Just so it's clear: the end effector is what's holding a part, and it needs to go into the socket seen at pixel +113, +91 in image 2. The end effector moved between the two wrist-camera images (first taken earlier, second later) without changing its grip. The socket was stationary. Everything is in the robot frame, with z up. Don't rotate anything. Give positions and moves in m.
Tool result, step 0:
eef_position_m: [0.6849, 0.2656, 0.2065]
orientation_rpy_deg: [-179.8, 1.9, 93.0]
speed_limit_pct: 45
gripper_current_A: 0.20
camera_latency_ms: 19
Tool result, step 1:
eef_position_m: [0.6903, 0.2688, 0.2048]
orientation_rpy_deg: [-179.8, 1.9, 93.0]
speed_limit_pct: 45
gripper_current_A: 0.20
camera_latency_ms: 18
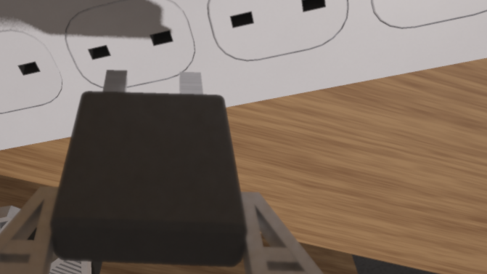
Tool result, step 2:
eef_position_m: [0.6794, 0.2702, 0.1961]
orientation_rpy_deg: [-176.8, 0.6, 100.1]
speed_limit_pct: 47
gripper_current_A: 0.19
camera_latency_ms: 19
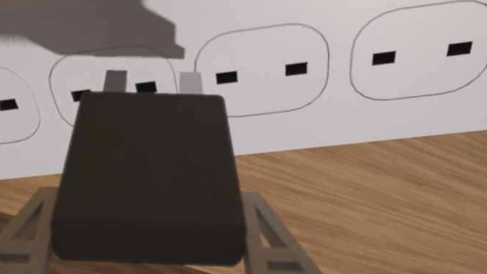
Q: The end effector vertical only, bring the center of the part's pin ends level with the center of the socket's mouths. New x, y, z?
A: [0.6794, 0.2702, 0.1872]
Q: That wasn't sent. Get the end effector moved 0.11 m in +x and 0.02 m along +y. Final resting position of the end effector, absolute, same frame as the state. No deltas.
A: [0.7894, 0.2902, 0.1961]
